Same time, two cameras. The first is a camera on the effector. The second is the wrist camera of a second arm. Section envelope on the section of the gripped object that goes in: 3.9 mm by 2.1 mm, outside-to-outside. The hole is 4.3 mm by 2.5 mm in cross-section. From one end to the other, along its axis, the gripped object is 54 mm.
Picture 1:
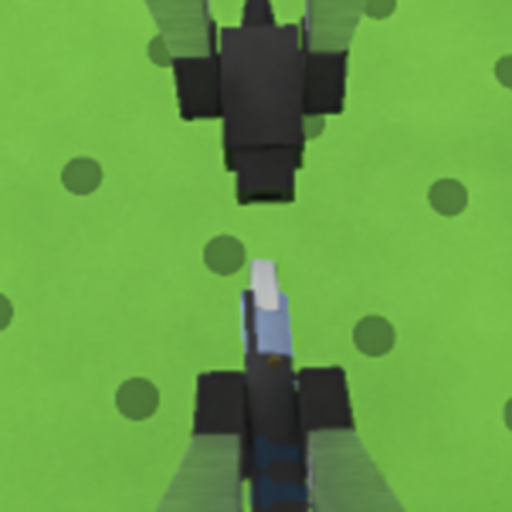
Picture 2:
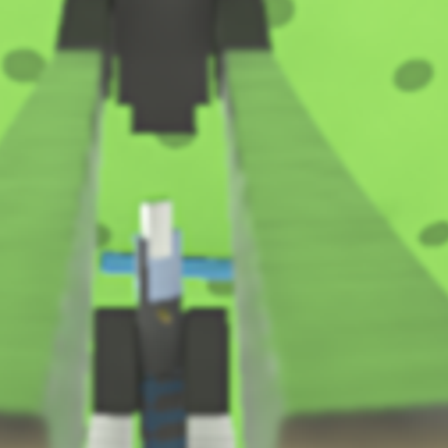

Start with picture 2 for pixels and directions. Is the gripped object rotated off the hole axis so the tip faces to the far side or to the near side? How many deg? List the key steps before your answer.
Tip at [156, 200]
30 mm back along its center line: [162, 397]
If it were straight, that would be at [157, 355]
The difference has a component of 48.6 px to the near side
At about 5.46 px/mm, that's 48.6 / 5.46 = 8.9 mm
Its tail end leans asin(8.9 / 30) = 17° that way, so its tip points to the far side
=> far side, 17°
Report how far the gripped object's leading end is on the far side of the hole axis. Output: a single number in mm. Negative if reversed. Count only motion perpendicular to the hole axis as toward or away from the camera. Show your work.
Picture 2: tip at [156, 200], hole at [163, 122]
Picture 1: tip at [262, 264], hole at [265, 196]
Let g be the gap along the axis, d the offset away from picture 2's camera, and s the offset to the right in picture 2
s ≈ -0.9 mm
In picture 2 it looks 9.8 mm out along the axis: 0.79 g - 0.62 d = 9.8
In picture 1 it looks 8.7 mm out along the axis: 0.93 g + 0.37 d = 8.7
Solving: g = 10.4 mm, d = -2.6 mm
=> -2.6
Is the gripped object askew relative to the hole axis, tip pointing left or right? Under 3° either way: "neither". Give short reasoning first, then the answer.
Tip at [156, 200]
30 mm back along its center line: [162, 397]
If it were straight, that would be at [157, 355]
The difference has a component of 5.5 px right
At about 7.44 px/mm, that's 5.5 / 7.44 = 0.7 mm
Its tail end leans asin(0.7 / 30) = 1° that way, so its tip points left
=> neither
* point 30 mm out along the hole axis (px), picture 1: [275, 419]
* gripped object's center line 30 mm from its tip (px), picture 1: [277, 478]
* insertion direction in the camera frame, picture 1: [-0.05, -0.91, 0.42]
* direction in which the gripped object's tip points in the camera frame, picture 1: [-0.07, -0.74, 0.67]
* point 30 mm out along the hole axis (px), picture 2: [163, 292]
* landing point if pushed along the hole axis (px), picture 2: [156, 135]
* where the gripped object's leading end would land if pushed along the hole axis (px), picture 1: [258, 189]
